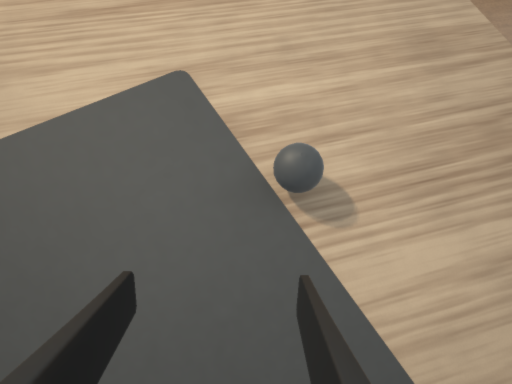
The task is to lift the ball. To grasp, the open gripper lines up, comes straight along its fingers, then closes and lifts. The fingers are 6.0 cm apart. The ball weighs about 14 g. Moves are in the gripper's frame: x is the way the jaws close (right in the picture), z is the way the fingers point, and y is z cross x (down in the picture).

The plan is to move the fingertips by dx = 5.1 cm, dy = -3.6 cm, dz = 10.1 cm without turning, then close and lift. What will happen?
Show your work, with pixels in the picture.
Open fingertips: (264, 159) and (349, 162)
Their height above the table: 2.4 cm
Way in: clear.
The fingers overlap it by 1.5 cm from their tips.
Width at the pads: 3.4 cm
Once gripped, the pads press on it about 15° from head-on.
Weight: about 14 g
Center of mass: (298, 168)
The pads can hold that.
Answer: It's held firmly, and lifts cleanly.
